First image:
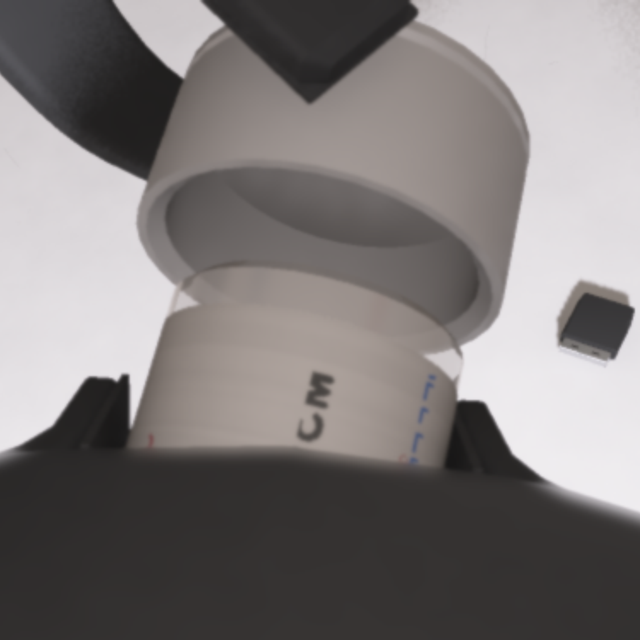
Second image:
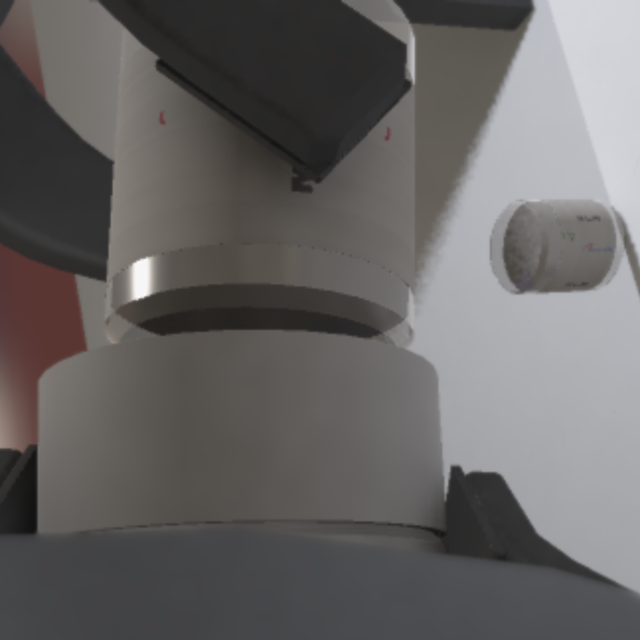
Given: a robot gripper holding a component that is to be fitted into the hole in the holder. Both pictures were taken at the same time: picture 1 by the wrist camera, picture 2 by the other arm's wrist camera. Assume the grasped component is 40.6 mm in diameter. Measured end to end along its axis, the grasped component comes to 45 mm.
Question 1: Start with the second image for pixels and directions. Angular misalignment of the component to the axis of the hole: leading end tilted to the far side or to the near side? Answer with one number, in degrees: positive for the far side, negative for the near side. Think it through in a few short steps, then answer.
Leading end at [257, 354]
20 mm back along its center line: [262, 211]
If it were straight, that would be at [253, 211]
The difference has a component of 0.6 px to the far side
At about 3.19 px/mm, that's 0.6 / 3.19 = 0.2 mm
Its back end leans asin(0.2 / 20) = 1° that way, so its leading end points to the near side
Answer: -1

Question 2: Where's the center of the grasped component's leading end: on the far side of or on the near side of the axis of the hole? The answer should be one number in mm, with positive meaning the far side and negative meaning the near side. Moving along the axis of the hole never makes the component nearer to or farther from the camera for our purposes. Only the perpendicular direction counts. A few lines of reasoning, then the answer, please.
The second image: leading end at [257, 354], hole at [237, 390]
The first image: leading end at [319, 324], hole at [315, 277]
Let g be the gap along the axis, d the offset away from the second image's camera, and s the offset to the right in the second image
s ≈ 2.7 mm
In the second image it looks 4.7 mm out along the axis: 0.97 g - 0.25 d = 4.7
In the first image it looks 2.2 mm across the axis (right is positive): 1.0 d - 0.02 s = 2.2
Solving: g = 5.4 mm, d = 2.3 mm
Answer: 2.3

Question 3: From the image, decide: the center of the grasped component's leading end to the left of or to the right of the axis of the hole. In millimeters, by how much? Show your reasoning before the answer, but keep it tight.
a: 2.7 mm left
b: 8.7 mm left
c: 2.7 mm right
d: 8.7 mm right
Leading end at [257, 354], hole at [237, 390]
Gap along the axis ≈ 5.4 mm
Pushed straight in, it lands at [258, 394]
Its miss has a component of 21.0 px right
Scale that way ≈ 7.7 px/mm
Offset = 21.0 / 7.7 = 2.7 mm
Answer: c

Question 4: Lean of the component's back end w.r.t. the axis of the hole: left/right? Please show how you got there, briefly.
Leading end at [257, 354]
20 mm back along its center line: [262, 211]
If it were straight, that would be at [253, 211]
The difference has a component of 8.8 px right
At about 7.39 px/mm, that's 8.8 / 7.39 = 1.2 mm
Its back end leans asin(1.2 / 20) = 3° that way, so its leading end points left
Answer: Right
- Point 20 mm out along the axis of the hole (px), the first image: [279, 411]
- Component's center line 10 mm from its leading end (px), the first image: [302, 391]
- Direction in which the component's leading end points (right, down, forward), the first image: [0.24, -0.94, 0.25]
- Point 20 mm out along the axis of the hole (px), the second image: [234, 243]
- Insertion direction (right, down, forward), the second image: [0.02, 0.99, -0.16]
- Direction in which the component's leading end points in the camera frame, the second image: [-0.04, 0.99, -0.17]
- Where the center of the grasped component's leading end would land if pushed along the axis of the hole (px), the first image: [328, 290]
